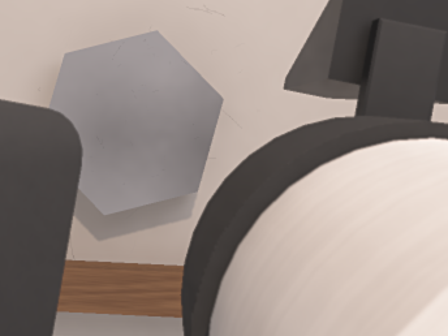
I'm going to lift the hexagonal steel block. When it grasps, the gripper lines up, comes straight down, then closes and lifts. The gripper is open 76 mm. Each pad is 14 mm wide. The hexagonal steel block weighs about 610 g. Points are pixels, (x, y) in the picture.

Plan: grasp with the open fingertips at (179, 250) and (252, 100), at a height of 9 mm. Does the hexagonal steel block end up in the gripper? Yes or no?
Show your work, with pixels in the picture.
Way in: clear.
The fingers overlap it by 8 mm from their tips.
They meet a corner or a slope.
That's too steep for friction to hold.
Answer: No
